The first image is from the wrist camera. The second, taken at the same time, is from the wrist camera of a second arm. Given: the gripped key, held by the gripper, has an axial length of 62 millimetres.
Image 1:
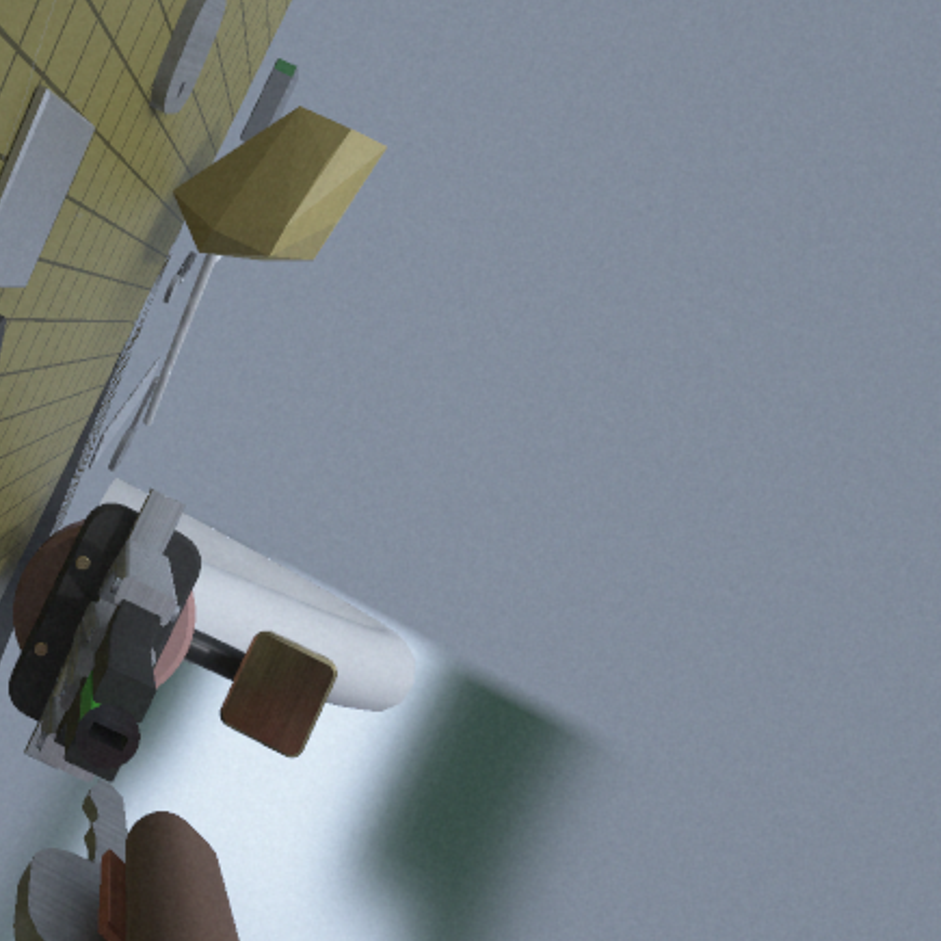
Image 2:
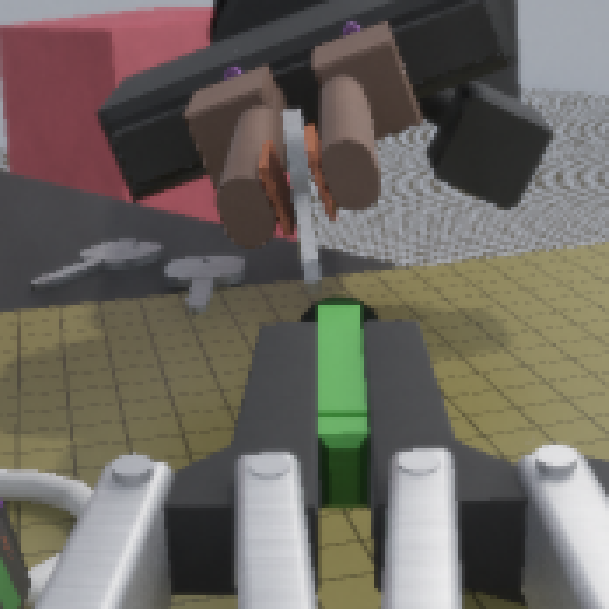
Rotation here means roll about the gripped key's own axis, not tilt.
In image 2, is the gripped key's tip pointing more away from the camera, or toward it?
Toward

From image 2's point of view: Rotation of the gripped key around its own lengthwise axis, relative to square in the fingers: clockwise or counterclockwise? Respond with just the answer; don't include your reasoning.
Clockwise

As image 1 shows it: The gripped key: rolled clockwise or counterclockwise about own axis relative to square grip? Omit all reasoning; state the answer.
Counterclockwise

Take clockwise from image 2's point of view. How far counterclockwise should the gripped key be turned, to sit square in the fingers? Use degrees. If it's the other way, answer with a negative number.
+14.4
